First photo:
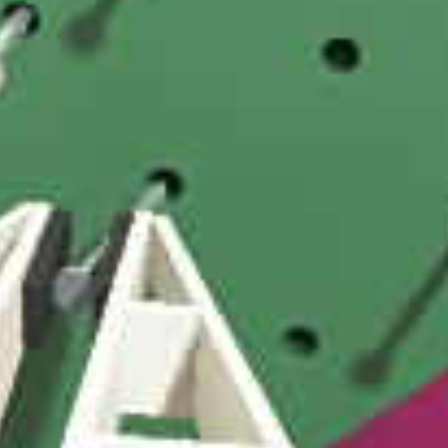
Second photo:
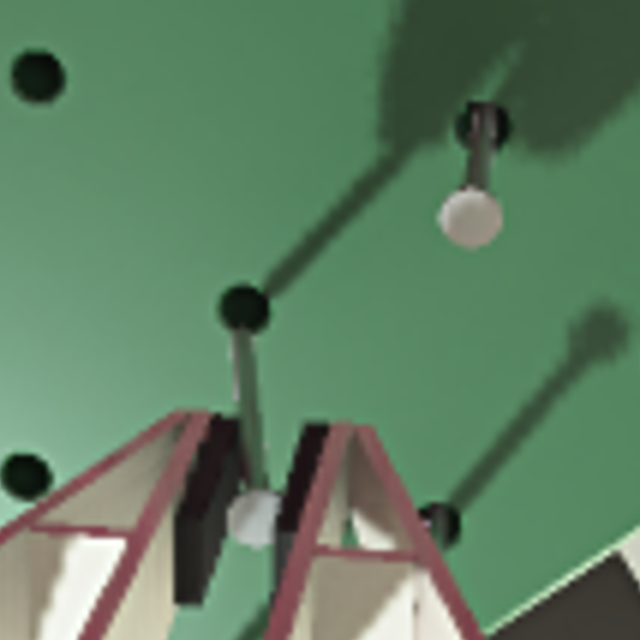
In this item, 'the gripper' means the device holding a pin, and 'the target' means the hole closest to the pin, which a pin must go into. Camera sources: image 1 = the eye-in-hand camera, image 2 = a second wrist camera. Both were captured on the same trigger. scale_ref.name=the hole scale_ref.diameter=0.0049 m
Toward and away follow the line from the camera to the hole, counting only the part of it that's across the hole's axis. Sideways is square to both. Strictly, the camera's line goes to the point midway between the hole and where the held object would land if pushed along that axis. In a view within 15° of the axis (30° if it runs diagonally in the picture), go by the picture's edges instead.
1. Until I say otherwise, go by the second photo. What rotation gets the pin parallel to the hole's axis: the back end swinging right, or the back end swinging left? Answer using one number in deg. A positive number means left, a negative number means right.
10.1
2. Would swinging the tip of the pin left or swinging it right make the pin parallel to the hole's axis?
right
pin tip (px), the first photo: (164, 182)
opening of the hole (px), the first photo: (163, 187)
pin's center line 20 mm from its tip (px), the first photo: (121, 233)
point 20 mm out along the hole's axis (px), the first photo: (149, 244)
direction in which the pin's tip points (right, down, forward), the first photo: [0.25, -0.30, 0.92]
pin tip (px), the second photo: (241, 326)
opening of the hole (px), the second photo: (244, 309)
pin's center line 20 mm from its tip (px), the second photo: (248, 417)
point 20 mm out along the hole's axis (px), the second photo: (212, 393)
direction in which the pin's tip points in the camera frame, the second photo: [-0.10, -0.41, 0.90]
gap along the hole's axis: 1.3 mm
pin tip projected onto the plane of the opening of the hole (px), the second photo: (243, 321)
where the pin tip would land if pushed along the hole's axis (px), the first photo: (165, 179)
